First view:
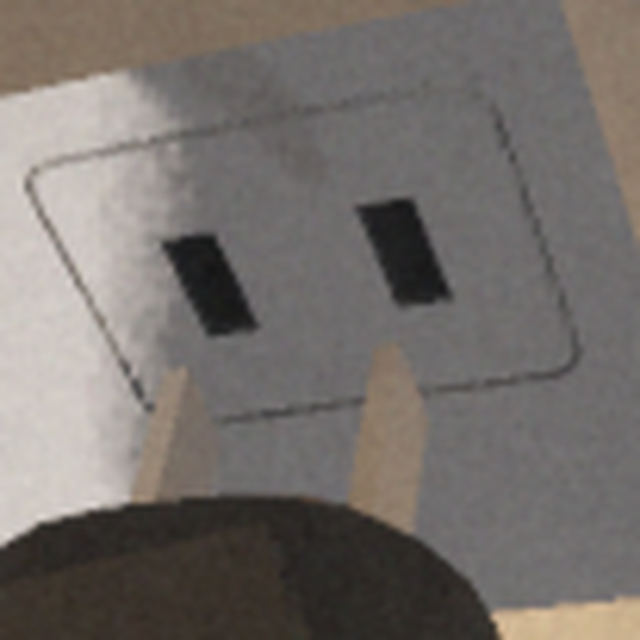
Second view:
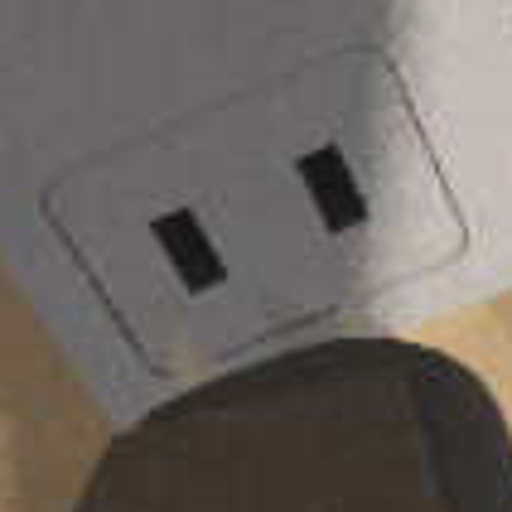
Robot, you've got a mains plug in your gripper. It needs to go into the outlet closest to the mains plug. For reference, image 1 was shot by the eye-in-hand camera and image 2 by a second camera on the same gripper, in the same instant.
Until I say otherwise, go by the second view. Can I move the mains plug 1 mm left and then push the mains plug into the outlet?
Not yet. That move goes the wrong way. Turn the mains plug 2° counterclockwise, as seen from its rear end. Shift the mains plug 1 mm right. Then guide it straight in.
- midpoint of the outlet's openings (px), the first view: [306, 269]
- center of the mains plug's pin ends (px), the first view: [297, 390]
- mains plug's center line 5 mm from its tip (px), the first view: [284, 452]
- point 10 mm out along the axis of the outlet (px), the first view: [282, 383]
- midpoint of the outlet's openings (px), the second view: [261, 220]
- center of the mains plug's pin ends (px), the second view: [268, 307]
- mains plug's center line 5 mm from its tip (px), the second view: [277, 349]
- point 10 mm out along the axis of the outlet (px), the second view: [278, 296]
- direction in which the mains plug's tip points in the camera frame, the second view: [-0.17, -0.73, 0.66]
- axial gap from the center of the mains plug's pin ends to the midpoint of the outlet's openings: 11 mm
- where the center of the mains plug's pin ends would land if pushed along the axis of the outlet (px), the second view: [249, 224]
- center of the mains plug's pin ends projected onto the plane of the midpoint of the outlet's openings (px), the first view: [321, 267]

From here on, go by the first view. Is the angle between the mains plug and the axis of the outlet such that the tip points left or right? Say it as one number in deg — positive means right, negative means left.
0
